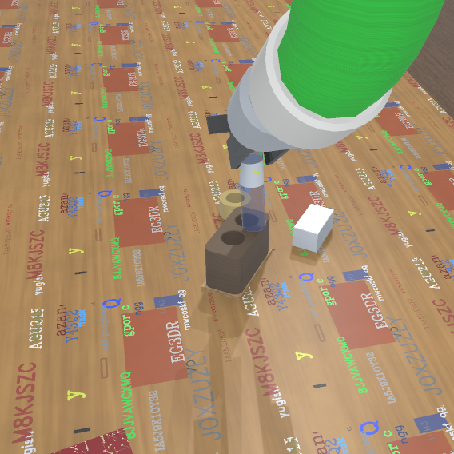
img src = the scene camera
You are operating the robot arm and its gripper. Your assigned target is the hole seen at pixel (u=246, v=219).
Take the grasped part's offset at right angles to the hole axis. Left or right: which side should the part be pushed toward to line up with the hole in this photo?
left

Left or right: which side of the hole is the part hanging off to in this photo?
right

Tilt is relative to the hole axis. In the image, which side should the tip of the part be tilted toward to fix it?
Left

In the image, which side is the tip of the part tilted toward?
Right

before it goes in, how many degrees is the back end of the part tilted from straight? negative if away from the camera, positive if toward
-6°

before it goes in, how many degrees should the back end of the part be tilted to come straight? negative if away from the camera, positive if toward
+6°

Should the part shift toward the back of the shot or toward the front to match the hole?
Toward the back

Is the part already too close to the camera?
Yes

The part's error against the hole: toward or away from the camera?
Toward
